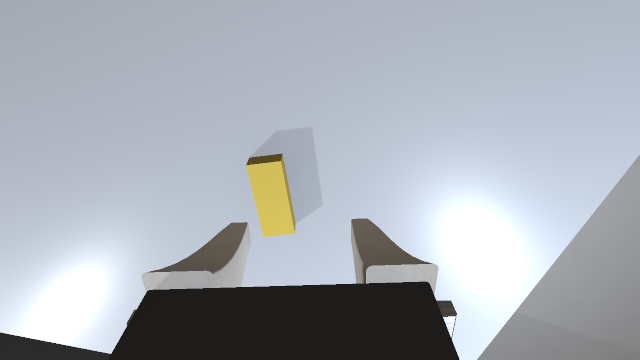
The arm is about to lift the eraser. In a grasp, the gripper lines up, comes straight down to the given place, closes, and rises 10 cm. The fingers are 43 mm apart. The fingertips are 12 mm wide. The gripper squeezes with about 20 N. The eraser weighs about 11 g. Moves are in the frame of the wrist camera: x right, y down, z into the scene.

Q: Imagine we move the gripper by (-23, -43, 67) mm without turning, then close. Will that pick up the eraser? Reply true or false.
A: false
